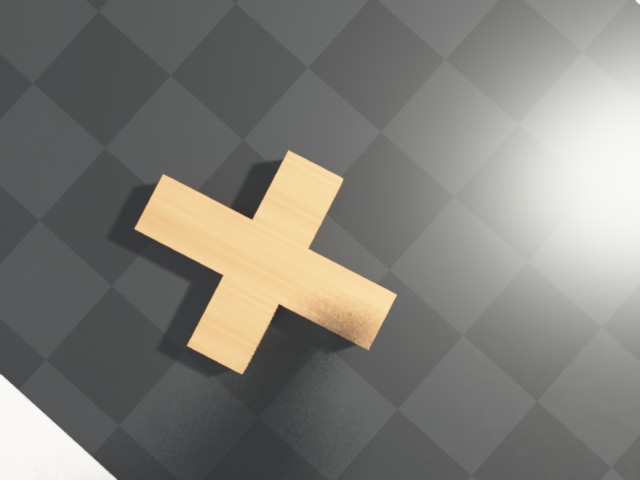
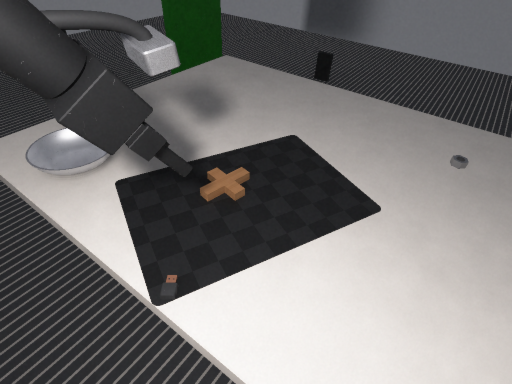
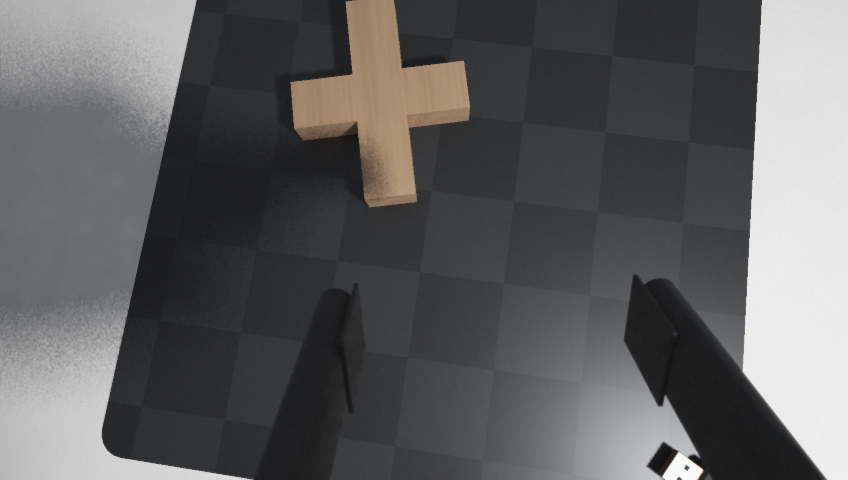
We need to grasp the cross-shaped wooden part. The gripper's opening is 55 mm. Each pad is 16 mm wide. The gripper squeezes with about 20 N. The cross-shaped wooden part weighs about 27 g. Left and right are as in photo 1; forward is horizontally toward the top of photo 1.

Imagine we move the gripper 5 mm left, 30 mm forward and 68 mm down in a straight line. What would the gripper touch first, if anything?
Nothing
